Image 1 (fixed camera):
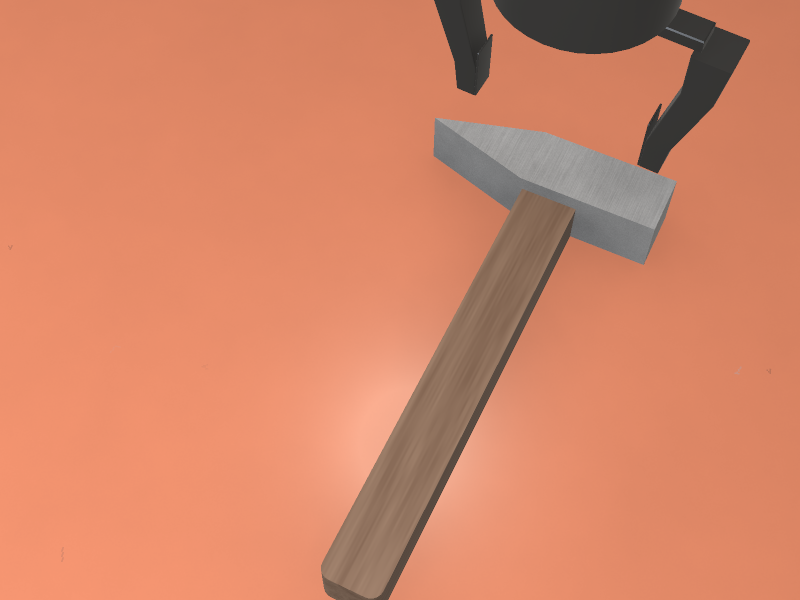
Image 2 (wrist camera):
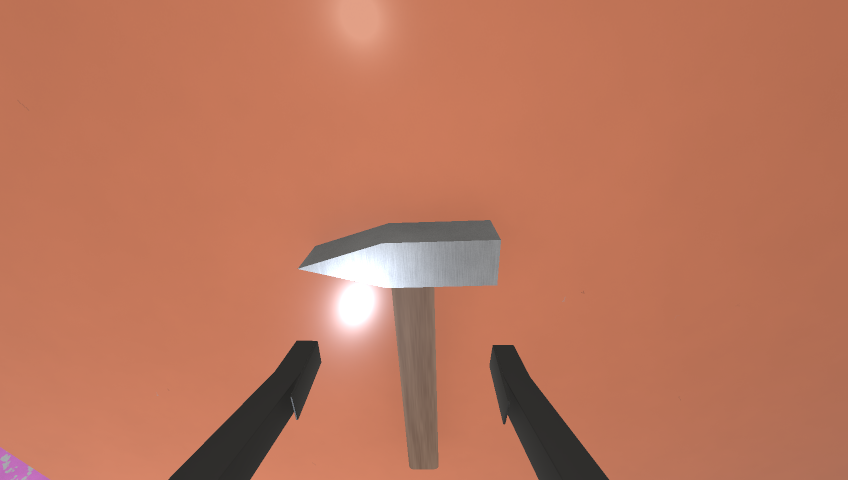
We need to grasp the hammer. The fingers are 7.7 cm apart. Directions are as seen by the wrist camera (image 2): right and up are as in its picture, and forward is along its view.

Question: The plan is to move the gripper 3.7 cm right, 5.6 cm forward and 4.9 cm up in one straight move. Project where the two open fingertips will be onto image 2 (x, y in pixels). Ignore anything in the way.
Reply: [408, 241] and [528, 244]

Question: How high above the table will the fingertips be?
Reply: 1.0 cm

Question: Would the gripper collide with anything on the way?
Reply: Yes.
